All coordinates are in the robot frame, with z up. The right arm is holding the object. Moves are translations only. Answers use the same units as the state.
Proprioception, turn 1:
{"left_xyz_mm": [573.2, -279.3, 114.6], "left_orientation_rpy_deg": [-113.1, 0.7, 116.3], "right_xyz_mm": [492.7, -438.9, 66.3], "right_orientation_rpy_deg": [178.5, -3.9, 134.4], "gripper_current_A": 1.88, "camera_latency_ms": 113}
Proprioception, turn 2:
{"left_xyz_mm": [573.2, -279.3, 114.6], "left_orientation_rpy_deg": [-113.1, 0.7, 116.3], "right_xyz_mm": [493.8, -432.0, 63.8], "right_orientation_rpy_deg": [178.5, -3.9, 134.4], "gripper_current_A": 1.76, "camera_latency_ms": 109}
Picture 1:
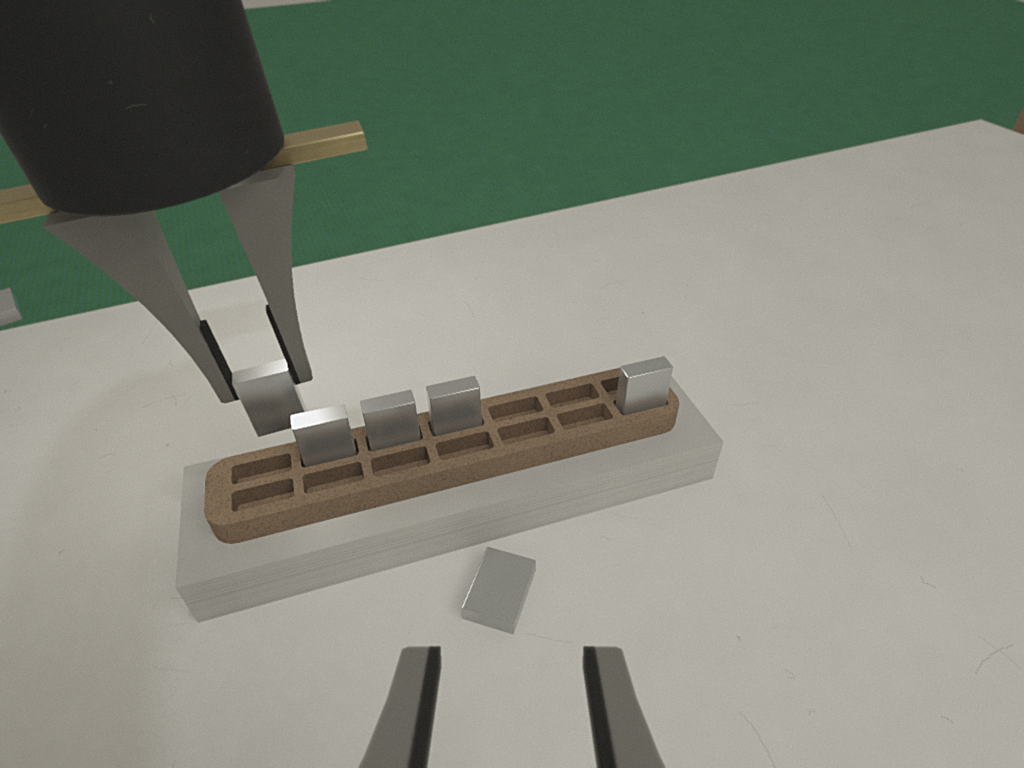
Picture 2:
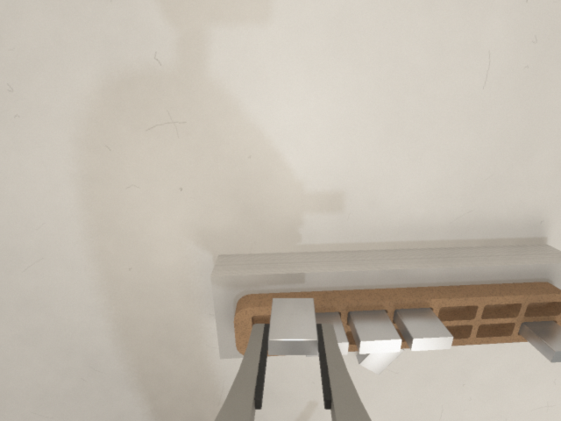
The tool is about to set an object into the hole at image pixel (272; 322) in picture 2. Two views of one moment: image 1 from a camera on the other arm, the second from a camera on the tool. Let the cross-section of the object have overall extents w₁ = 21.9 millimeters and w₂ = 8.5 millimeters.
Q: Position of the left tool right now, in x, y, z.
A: [573.2, -279.3, 114.6]

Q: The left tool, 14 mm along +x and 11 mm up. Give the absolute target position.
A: [587.2, -279.3, 125.6]

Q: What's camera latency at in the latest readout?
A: 109 ms
